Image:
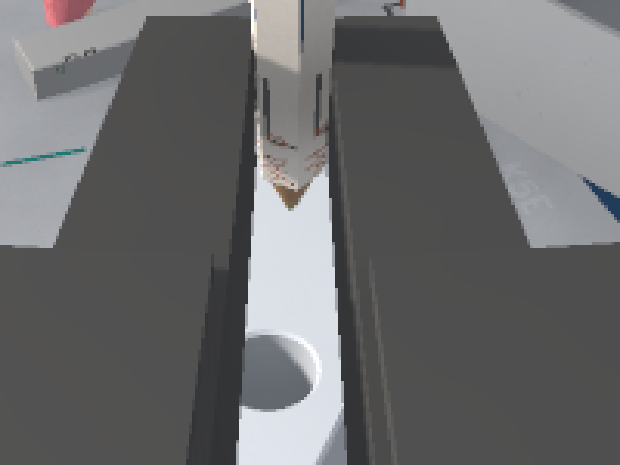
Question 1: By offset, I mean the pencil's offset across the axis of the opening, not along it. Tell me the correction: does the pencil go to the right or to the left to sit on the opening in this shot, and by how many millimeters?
To the left, 4 millimeters

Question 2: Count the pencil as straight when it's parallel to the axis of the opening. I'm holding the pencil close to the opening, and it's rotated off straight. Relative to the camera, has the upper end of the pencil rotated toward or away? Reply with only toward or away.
toward

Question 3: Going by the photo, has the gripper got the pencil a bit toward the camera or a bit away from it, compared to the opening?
A bit away from the camera, 4 mm.

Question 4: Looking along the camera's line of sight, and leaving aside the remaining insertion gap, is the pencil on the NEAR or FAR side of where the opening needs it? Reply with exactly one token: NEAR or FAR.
FAR

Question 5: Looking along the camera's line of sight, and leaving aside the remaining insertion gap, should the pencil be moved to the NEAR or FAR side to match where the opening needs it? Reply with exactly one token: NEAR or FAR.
NEAR
